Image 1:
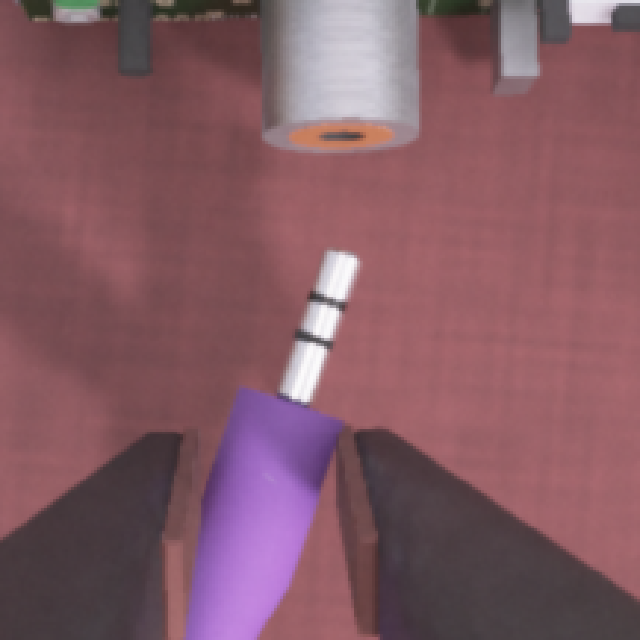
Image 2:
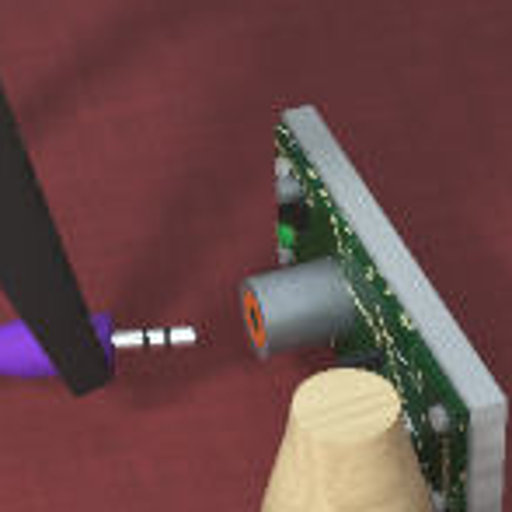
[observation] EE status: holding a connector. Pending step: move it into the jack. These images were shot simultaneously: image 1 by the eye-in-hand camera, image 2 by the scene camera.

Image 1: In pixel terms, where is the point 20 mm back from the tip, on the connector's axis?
[270, 468]

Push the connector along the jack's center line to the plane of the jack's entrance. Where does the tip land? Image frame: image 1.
[341, 136]

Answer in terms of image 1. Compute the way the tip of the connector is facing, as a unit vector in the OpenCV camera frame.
[0.32, -0.95, 0.02]

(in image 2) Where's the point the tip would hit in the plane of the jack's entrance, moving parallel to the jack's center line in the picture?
[254, 320]

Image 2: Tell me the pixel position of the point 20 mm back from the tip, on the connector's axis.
[75, 345]

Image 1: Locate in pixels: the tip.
[344, 251]

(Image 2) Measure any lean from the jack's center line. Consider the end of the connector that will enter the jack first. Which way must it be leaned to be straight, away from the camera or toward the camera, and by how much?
Away from the camera, 17°

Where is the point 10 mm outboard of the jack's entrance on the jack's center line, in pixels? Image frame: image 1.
[343, 249]

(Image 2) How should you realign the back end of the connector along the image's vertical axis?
Tilt it down

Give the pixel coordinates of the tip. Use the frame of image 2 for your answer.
[196, 336]

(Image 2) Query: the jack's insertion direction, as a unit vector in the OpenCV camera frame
[0.94, -0.27, 0.22]

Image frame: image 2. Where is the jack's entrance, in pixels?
[254, 319]

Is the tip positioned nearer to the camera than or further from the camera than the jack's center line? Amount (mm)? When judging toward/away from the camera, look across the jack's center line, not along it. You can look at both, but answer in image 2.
0.0 mm

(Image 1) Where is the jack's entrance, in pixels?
[341, 136]

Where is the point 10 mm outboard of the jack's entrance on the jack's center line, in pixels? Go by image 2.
[197, 335]
